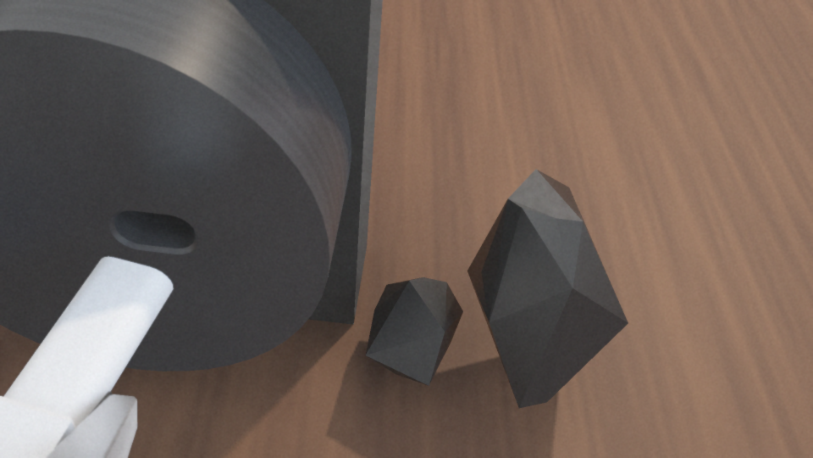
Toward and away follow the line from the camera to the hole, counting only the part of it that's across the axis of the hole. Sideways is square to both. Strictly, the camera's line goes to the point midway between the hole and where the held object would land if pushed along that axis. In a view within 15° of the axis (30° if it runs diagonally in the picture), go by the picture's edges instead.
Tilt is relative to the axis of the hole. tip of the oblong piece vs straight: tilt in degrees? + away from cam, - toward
-9°
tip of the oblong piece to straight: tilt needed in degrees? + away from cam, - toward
+9°
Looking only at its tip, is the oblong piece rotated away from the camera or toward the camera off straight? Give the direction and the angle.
Toward the camera, 9°
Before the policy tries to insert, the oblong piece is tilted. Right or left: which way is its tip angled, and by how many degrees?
Right, 8 degrees
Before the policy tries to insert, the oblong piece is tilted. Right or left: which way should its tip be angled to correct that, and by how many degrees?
Left, 8 degrees
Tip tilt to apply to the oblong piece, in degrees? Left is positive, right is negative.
+8°
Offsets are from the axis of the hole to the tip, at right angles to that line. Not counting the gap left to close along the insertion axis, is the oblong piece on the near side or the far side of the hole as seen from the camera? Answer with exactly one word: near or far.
near
